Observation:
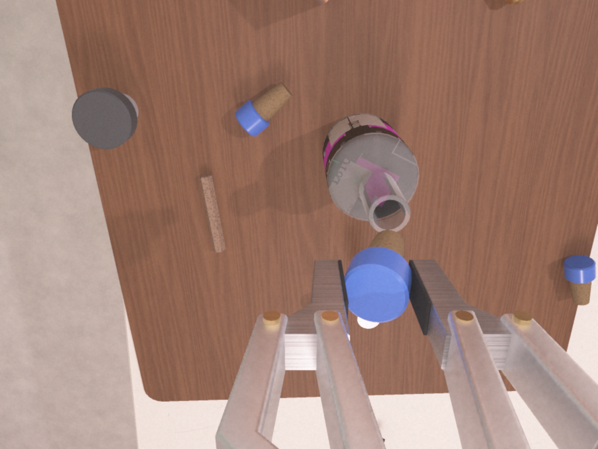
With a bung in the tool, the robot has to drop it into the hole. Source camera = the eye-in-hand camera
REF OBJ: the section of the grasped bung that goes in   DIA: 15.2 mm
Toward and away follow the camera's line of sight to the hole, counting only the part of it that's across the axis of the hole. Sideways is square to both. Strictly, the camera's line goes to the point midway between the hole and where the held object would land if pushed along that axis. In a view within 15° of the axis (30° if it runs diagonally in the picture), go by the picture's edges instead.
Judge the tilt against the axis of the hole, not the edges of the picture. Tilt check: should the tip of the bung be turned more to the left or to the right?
left

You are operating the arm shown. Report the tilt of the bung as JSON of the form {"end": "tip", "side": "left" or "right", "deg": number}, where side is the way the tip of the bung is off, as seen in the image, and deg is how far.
{"end": "tip", "side": "right", "deg": 16}

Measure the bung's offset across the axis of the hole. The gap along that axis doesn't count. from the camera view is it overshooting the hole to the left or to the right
to the left

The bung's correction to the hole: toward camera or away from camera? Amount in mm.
Away from camera, 12.8 mm.
